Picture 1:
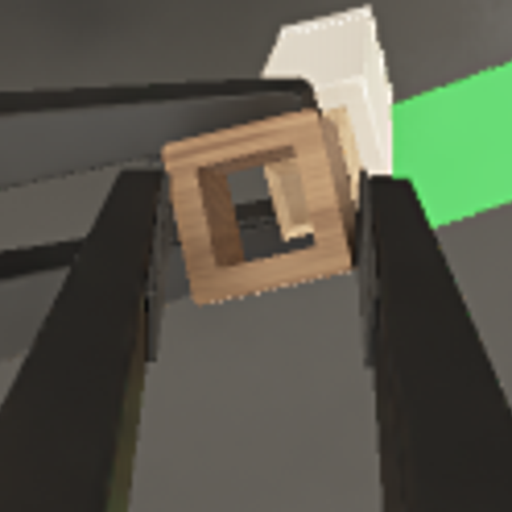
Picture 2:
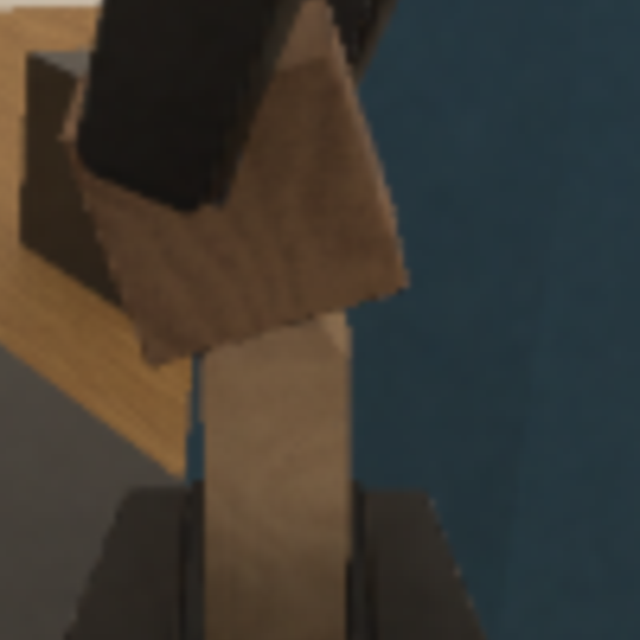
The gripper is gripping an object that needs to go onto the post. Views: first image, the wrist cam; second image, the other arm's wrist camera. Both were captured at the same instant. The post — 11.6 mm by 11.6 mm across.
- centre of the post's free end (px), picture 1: (311, 195)
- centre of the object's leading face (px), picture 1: (281, 209)
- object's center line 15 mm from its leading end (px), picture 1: (260, 207)
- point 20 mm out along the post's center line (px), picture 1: (303, 239)
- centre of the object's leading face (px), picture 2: (275, 285)
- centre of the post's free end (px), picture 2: (276, 313)
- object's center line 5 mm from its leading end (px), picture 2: (255, 227)
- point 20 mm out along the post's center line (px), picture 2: (277, 68)
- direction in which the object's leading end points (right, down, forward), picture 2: [0.31, 0.89, 0.34]
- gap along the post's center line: 3.7 mm
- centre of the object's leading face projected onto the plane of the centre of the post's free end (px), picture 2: (275, 330)
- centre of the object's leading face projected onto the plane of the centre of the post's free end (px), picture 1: (283, 202)
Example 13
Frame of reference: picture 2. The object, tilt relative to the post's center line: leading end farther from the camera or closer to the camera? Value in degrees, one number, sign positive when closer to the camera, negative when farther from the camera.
-1.5
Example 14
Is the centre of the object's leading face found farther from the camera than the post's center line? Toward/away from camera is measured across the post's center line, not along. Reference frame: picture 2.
no
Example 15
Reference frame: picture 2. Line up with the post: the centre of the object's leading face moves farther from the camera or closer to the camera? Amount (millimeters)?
farther, 4.1 mm
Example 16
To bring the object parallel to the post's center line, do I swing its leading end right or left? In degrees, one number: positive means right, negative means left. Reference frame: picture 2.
-18.3
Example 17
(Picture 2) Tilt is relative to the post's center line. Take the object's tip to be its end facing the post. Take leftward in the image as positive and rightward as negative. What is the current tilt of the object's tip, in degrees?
-18.3°
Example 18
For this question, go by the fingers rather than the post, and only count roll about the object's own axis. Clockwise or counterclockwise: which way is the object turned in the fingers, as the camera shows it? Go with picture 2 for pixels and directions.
counterclockwise
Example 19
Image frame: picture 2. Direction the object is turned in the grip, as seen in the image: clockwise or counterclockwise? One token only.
counterclockwise
